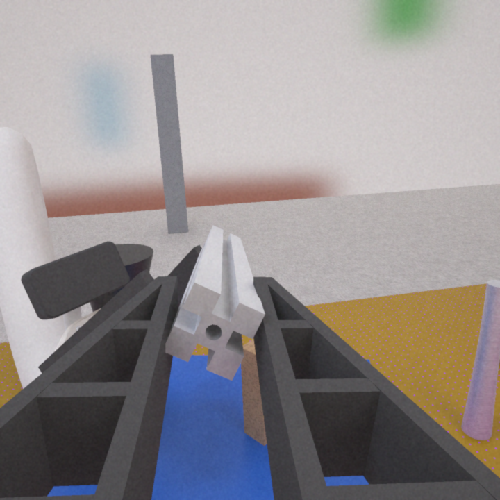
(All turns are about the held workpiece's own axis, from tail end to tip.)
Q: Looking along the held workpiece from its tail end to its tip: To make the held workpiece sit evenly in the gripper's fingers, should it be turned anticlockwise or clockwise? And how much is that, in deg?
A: 24° anticlockwise

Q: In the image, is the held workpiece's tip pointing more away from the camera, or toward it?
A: away

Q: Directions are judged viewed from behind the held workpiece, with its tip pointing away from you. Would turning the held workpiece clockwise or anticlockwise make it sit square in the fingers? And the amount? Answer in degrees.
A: 24° anticlockwise

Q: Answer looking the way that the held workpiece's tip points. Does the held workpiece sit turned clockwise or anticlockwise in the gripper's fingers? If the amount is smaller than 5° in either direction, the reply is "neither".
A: clockwise
